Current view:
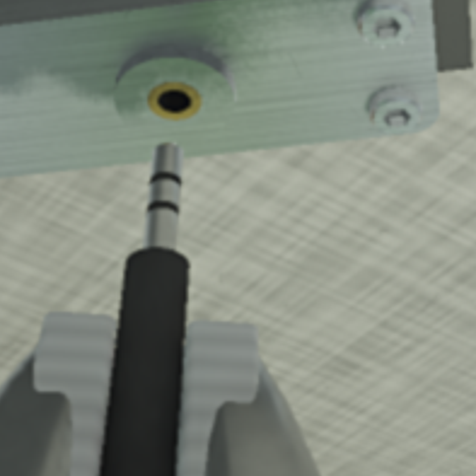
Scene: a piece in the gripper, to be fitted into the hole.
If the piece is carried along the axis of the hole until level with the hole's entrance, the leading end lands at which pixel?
(174, 84)
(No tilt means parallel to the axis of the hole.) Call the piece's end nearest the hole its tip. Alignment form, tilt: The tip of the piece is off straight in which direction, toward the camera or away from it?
The tip is off straight by 4° toward the camera.
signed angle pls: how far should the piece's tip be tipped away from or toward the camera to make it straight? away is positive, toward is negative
+4°
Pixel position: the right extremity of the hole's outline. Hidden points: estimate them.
(191, 102)
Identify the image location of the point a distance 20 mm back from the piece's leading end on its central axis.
(152, 322)
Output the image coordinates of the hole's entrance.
(174, 101)
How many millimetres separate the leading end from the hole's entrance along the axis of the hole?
9.7 mm
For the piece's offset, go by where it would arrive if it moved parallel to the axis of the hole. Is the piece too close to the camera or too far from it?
Too close
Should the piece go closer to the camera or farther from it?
Farther
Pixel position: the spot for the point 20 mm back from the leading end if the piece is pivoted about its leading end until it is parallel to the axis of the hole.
(152, 315)
